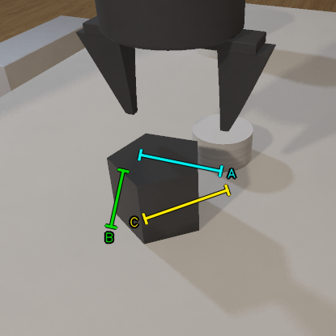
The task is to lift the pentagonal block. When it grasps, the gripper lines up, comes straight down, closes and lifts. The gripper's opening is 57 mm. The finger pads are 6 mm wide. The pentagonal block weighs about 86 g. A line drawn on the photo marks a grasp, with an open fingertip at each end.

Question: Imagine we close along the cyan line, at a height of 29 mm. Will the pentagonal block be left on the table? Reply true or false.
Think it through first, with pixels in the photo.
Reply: Open fingertips: (140, 154) and (220, 171)
Way in: clear.
The fingers overlap it by 15 mm from their tips.
Width at the pads: 39 mm
Once gripped, the pads press on it about 20° from head-on.
Weight: about 86 g
Center of mass: (159, 186), 20 mm horizontally from the middle of where it's gripped
The pads can hold that.
Answer: false
